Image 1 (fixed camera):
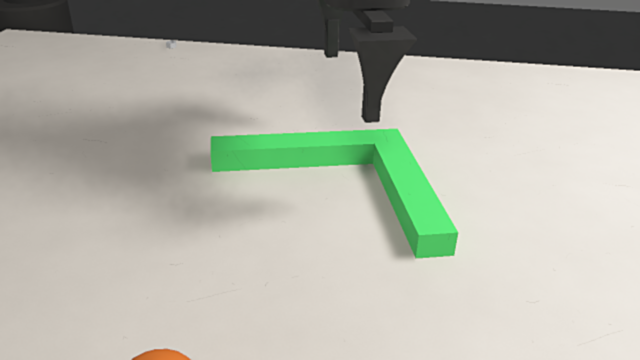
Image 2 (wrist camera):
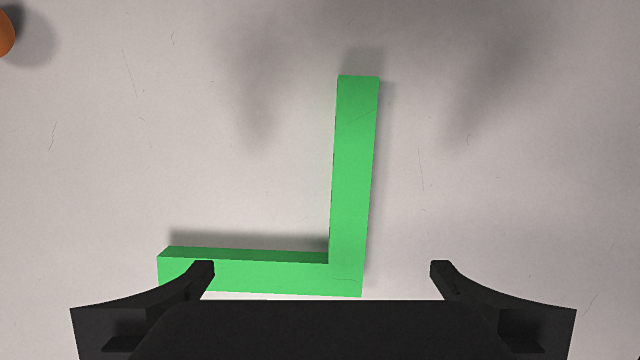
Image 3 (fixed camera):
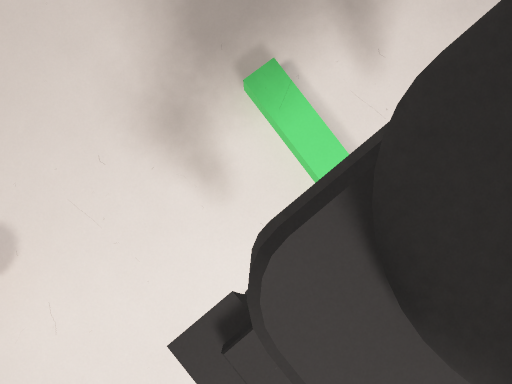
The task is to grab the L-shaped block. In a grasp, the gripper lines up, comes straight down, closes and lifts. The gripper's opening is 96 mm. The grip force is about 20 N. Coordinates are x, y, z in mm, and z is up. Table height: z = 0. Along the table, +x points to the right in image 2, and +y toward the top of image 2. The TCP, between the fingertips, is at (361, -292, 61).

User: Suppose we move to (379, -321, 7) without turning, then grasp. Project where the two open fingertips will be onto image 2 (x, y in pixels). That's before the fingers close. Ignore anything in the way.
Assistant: (274, 268) and (426, 269)

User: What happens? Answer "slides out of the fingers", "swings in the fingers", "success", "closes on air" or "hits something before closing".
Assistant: hits something before closing
